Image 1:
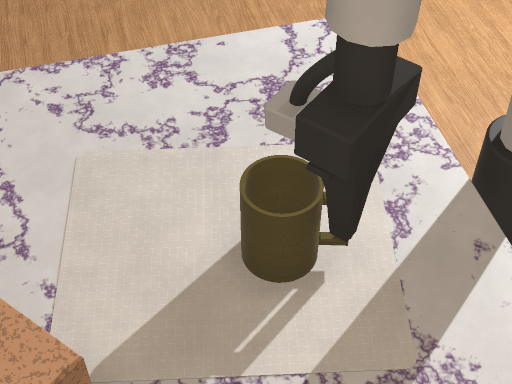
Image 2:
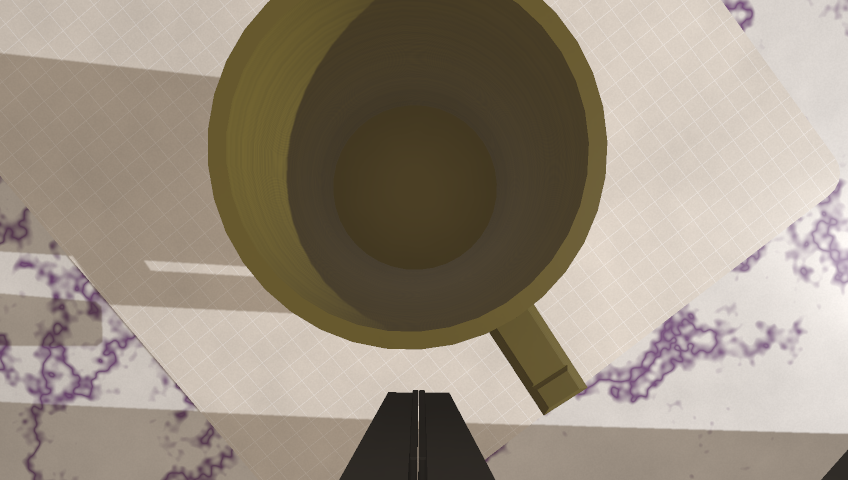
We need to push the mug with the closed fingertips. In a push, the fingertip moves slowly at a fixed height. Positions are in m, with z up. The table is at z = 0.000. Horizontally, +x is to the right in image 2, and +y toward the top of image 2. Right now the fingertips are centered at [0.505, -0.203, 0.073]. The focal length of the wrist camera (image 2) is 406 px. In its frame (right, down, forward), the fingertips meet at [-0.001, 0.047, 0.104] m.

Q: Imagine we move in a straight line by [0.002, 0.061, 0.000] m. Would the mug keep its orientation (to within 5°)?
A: Yes

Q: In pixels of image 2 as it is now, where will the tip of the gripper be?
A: [425, 183]

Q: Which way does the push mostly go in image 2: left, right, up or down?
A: up

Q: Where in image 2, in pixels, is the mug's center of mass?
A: [424, 196]

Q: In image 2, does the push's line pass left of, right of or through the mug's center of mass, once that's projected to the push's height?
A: Through it
